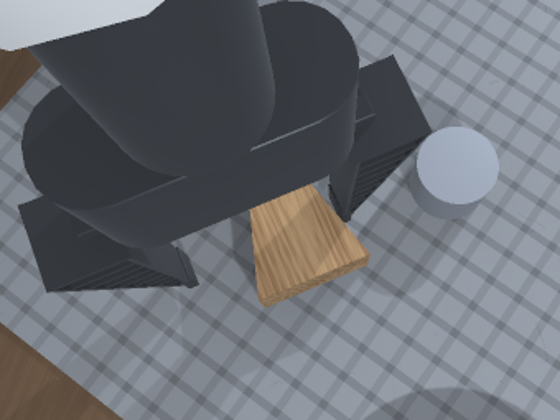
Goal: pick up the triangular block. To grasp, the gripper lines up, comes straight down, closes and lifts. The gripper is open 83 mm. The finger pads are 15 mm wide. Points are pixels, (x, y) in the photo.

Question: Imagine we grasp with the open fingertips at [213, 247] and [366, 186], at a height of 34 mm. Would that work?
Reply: No
